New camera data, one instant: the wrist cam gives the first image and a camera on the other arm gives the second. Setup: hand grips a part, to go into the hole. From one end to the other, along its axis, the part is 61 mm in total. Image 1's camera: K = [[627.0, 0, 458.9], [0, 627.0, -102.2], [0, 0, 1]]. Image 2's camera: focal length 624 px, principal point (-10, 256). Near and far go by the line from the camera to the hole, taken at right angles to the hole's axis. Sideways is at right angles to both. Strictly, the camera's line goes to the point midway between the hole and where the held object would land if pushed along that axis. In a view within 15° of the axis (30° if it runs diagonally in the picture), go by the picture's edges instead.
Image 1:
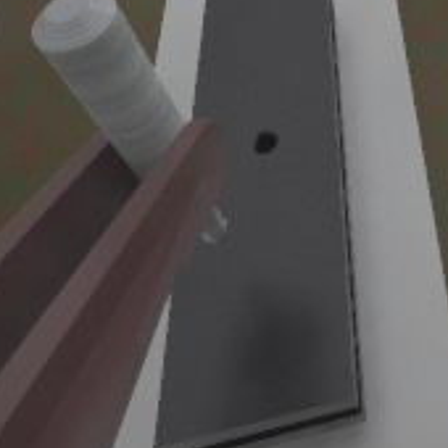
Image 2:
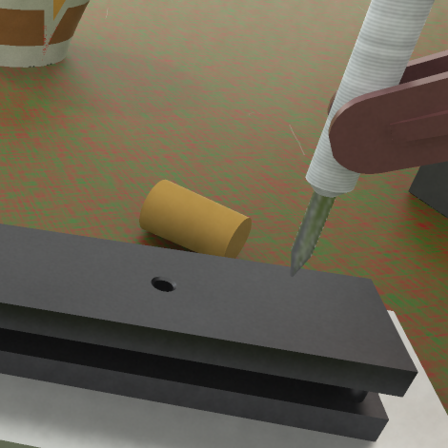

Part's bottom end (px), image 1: (224, 243)
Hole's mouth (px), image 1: (264, 141)
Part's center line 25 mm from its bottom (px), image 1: (177, 173)
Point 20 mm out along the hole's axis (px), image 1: (241, 86)
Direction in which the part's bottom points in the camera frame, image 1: [0.00, 0.74, 0.67]
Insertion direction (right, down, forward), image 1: [0.00, 0.74, 0.67]
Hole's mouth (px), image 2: (163, 284)
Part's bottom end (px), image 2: (291, 275)
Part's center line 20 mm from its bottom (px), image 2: (329, 181)
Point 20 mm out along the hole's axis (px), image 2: (185, 199)
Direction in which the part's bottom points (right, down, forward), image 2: [-0.05, 0.82, 0.57]
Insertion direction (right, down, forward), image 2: [-0.05, 0.82, 0.57]
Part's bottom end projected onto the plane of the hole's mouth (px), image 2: (276, 314)
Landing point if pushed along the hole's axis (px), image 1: (237, 264)
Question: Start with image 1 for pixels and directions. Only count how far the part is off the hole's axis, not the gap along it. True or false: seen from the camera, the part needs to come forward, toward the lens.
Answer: False
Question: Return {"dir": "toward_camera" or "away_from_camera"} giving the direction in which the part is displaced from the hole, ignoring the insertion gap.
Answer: {"dir": "toward_camera"}
